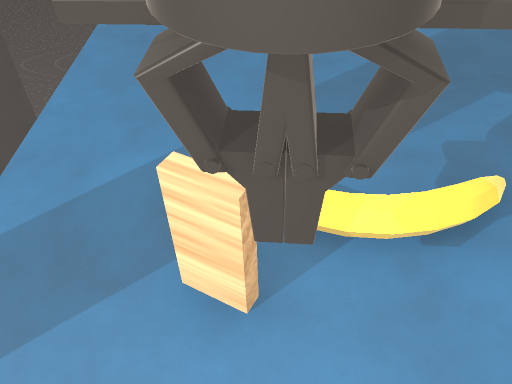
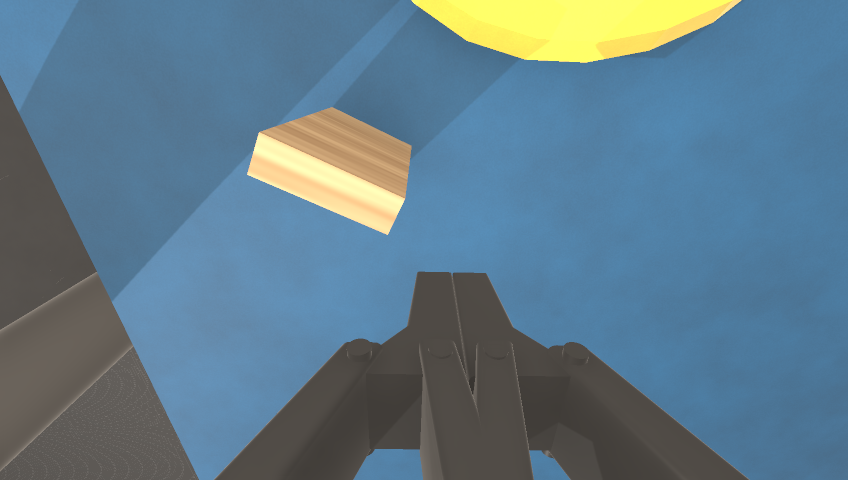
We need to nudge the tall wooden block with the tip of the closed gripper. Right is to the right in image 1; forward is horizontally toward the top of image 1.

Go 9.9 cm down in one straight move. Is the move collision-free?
No.
